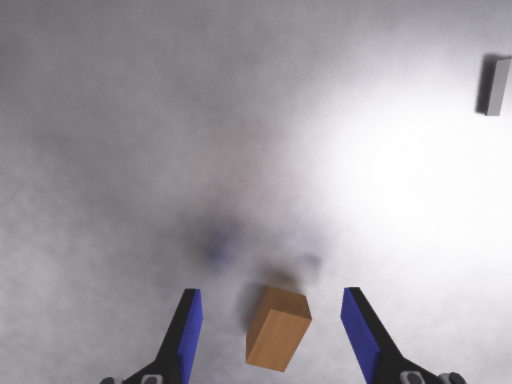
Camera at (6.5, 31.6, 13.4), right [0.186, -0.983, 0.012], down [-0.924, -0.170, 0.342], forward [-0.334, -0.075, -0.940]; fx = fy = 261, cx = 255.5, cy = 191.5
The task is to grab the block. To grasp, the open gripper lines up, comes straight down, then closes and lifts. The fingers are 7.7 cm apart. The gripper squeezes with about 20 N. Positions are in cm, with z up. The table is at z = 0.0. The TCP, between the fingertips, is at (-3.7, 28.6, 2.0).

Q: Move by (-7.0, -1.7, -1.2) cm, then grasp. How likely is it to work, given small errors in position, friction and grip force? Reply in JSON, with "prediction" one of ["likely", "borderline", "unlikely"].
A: {"prediction": "unlikely"}
